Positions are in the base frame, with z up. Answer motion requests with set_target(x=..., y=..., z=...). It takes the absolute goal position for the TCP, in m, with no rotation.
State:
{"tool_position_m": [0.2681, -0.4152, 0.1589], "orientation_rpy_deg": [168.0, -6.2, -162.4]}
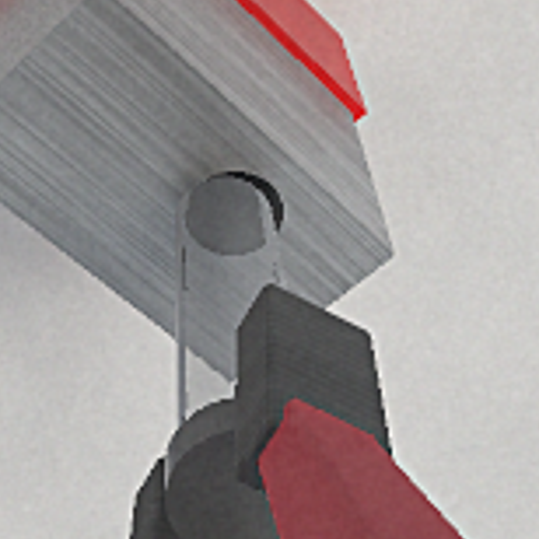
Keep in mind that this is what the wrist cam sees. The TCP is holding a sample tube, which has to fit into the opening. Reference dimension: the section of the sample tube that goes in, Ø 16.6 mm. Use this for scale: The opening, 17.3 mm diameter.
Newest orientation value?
[168.0, -6.2, -162.4]
